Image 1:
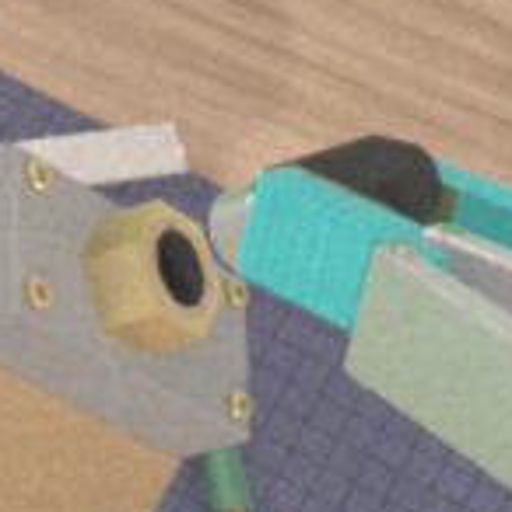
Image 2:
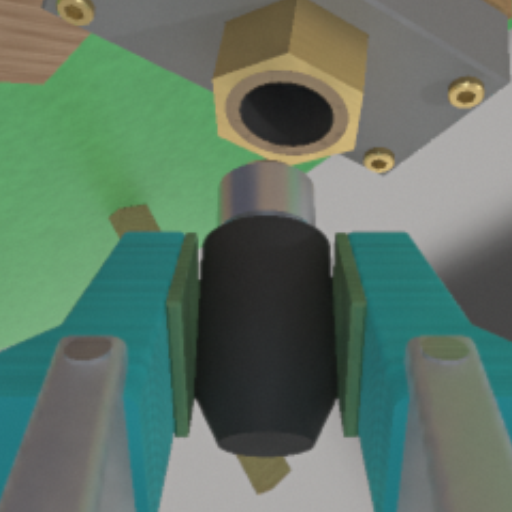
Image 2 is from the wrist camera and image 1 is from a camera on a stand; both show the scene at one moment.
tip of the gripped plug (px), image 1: [229, 234]
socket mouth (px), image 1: [180, 268]
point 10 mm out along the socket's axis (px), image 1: [223, 255]
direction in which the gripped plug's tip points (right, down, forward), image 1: [-0.61, 0.24, 0.76]
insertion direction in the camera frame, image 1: [-0.70, 0.27, 0.66]
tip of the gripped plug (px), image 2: [266, 180]
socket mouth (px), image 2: [286, 116]
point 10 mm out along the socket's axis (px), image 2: [279, 162]
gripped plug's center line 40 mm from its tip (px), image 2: [266, 409]
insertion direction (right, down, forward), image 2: [0.13, -0.87, 0.47]
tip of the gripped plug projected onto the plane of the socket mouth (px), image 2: [274, 128]
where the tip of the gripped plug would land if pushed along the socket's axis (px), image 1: [179, 249]
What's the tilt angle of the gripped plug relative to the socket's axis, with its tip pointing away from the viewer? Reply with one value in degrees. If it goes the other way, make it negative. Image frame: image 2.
1
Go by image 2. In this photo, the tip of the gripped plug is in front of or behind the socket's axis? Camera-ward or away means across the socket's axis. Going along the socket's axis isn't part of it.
behind
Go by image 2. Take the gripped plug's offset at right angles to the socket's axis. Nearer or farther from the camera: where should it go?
nearer
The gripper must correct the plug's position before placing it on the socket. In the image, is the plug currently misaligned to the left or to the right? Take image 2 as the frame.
To the left
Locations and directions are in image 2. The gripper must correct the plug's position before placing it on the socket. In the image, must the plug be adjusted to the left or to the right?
To the right
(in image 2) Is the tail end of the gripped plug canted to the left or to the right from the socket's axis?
right
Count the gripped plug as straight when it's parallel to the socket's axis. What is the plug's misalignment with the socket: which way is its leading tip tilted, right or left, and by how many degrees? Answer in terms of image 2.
Left, 8 degrees
